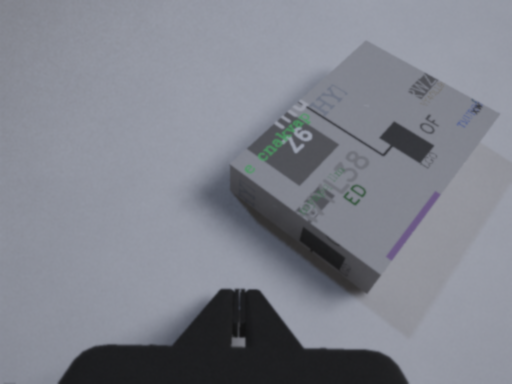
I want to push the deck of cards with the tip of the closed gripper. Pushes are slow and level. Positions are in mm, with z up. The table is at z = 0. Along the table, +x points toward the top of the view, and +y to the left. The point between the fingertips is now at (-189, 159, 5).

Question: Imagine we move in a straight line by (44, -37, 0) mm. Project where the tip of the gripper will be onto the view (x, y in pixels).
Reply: (332, 192)

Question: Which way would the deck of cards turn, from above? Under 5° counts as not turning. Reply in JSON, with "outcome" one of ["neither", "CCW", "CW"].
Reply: {"outcome": "neither"}

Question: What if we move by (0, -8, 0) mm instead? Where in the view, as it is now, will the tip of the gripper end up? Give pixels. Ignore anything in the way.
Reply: (261, 295)
